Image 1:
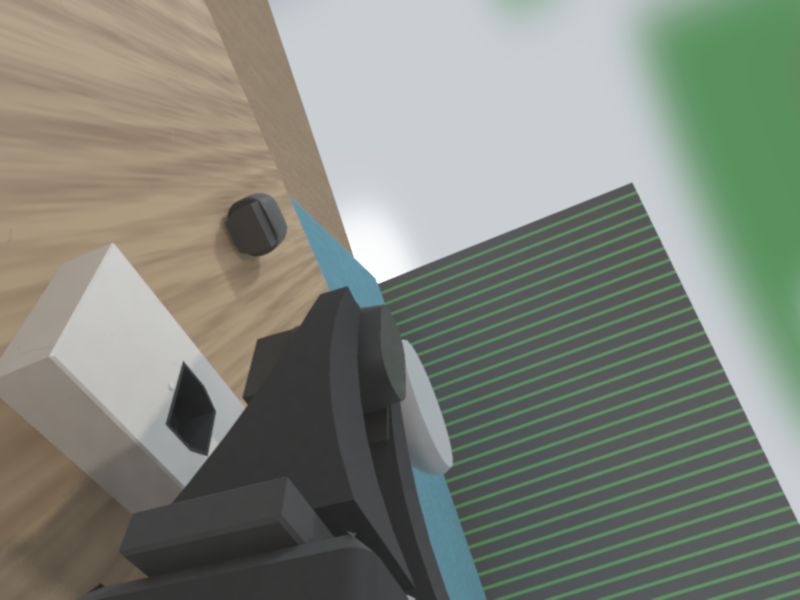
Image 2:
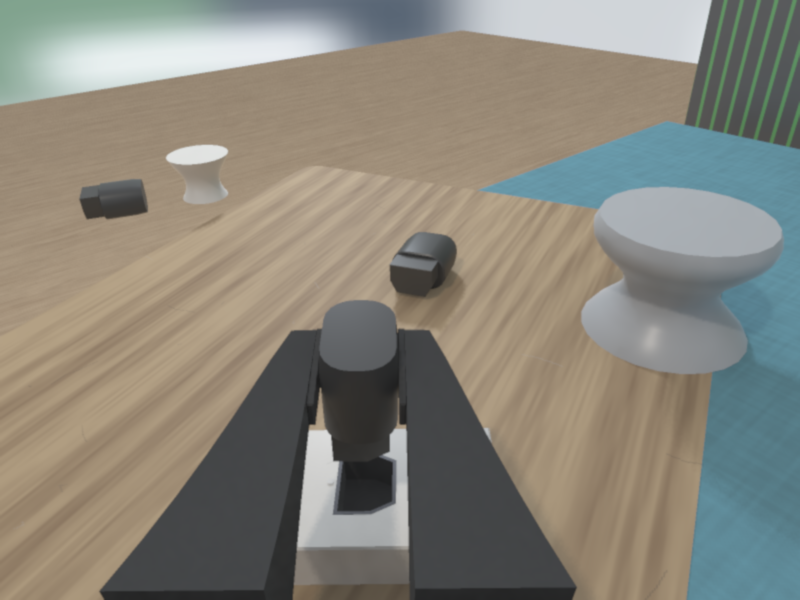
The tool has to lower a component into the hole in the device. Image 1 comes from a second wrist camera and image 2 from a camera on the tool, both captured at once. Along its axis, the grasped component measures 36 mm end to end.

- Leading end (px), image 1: (263, 386)
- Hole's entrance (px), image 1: (193, 412)
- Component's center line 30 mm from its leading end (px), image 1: (372, 356)
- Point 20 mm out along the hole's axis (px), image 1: (262, 386)
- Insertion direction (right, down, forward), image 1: [-0.92, 0.36, 0.13]
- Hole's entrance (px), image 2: (366, 481)
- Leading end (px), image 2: (363, 431)
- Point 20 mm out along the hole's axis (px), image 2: (362, 430)
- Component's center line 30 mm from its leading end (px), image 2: (359, 350)
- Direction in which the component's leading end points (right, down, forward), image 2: [-0.01, 0.79, 0.62]
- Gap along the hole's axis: 20.1 mm
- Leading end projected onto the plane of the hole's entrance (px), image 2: (366, 481)
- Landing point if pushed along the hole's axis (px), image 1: (194, 413)

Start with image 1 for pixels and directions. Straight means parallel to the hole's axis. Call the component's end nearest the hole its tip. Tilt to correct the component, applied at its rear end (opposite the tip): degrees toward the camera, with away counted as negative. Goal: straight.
-4°

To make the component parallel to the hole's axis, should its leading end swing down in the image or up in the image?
Down

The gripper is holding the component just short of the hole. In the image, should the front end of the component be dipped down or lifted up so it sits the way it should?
down

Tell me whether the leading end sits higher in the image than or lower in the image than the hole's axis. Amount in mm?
Lower, 0.2 mm
